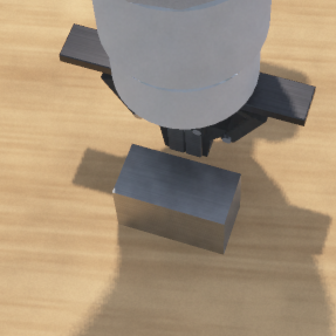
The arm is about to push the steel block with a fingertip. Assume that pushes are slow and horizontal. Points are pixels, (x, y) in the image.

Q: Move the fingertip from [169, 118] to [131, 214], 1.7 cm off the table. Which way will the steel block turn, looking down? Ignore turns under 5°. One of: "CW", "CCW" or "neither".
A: CCW
